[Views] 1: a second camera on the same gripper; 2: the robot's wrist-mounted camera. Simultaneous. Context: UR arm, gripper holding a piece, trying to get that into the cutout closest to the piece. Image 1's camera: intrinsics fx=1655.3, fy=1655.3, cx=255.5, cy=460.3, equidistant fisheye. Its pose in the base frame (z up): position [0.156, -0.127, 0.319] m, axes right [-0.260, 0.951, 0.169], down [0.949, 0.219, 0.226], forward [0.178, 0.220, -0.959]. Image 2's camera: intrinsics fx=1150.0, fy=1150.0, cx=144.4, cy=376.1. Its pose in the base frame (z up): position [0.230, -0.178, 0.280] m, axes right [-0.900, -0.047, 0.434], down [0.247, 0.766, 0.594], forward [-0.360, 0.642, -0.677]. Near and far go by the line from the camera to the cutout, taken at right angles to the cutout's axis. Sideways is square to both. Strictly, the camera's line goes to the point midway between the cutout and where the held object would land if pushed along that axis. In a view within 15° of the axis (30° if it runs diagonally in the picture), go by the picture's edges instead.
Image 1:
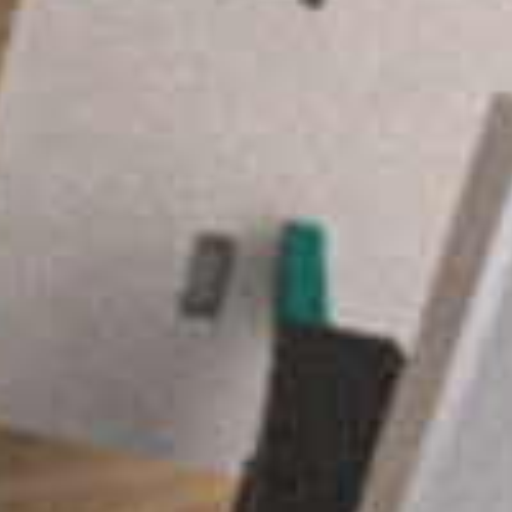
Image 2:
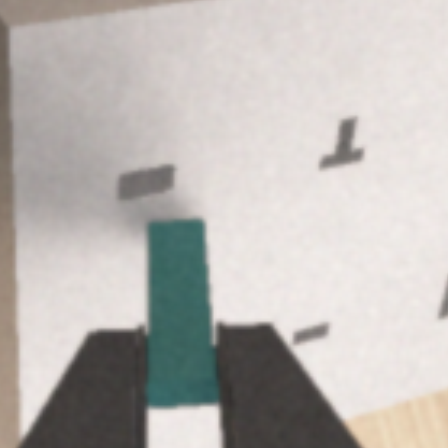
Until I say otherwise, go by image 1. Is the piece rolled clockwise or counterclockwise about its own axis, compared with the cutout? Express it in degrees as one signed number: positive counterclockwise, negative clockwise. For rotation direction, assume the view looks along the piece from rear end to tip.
7
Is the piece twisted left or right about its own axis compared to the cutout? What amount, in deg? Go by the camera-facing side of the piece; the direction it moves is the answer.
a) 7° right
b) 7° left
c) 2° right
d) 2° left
b
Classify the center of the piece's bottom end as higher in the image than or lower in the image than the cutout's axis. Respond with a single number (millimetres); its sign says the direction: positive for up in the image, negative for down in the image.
1.9
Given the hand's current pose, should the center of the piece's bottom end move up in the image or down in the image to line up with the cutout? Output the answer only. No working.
Down
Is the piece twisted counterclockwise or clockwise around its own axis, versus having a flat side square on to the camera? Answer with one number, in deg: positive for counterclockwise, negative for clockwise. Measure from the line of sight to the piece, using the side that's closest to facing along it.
-12
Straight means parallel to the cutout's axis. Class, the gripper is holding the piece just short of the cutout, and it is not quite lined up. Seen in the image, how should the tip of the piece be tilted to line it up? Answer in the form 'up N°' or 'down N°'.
down 24°
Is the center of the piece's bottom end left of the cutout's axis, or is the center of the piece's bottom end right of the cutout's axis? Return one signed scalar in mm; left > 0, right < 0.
-8.2
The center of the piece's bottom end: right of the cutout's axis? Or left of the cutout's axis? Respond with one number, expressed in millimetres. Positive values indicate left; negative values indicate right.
-8.2
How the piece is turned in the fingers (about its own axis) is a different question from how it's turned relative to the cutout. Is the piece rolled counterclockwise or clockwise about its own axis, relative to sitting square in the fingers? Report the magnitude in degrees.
2° counterclockwise
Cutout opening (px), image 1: (208, 276)
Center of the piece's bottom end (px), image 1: (296, 257)
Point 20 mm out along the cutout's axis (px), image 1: (242, 303)
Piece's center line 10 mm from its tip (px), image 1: (298, 313)
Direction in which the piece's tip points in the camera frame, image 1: [0.00, -0.61, 0.79]
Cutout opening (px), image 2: (147, 183)
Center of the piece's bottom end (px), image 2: (176, 232)
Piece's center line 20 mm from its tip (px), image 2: (179, 314)
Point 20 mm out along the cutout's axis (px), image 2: (218, 262)
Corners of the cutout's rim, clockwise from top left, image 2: (119, 175), (175, 163), (173, 191), (118, 202)
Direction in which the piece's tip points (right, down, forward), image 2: [0.00, -0.61, 0.79]
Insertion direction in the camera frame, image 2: [-0.43, -0.59, 0.68]
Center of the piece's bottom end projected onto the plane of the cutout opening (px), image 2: (170, 224)
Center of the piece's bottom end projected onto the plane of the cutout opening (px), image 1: (292, 255)
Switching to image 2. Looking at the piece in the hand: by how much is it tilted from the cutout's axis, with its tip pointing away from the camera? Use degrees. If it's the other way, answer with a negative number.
19
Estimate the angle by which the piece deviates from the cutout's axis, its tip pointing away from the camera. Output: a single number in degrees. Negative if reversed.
19
